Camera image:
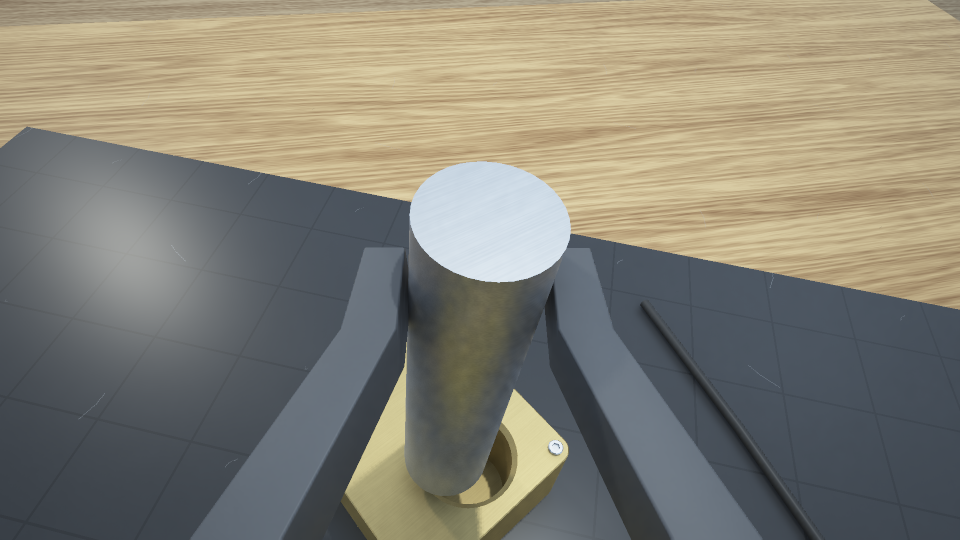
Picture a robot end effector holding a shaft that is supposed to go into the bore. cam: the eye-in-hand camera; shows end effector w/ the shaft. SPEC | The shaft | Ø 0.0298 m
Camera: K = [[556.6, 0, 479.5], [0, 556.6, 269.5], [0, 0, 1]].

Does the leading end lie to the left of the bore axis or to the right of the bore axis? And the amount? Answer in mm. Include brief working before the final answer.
Leading end at (445,453), bore at (467,455)
Gap along the axis ≈ 7.5 mm
Pushed straight in, it lands at (445,461)
Its miss has a component of 21.7 px left
Scale that way ≈ 2.65 px/mm
Offset = 21.7 / 2.65 = 8.2 mm
=> left, 8.2 mm
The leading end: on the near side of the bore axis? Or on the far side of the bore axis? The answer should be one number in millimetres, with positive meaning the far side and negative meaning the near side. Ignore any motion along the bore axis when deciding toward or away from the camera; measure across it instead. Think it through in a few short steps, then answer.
Leading end at (445,453), bore at (467,455)
Gap along the axis ≈ 7.5 mm
Pushed straight in, it lands at (445,461)
Its miss has a component of 7.4 px to the near side
Scale that way ≈ 2.62 px/mm
Offset = 7.4 / 2.62 = 2.8 mm
=> -2.8
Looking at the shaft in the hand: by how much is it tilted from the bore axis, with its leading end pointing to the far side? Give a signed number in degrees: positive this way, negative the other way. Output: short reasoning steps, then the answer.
Leading end at (445,453)
50 mm back along its center line: (457,395)
If it were straight, that would be at (448,389)
The difference has a component of 5.0 px to the near side
At about 3.1 px/mm, that's 5.0 / 3.1 = 1.6 mm
Its top leans asin(1.6 / 50) = 2° that way, so its leading end points to the far side
=> 2
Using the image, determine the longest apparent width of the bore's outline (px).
90 px
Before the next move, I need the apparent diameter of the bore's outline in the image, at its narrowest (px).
88 px
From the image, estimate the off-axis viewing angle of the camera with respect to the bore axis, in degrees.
21 degrees
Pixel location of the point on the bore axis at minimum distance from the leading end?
(468,447)
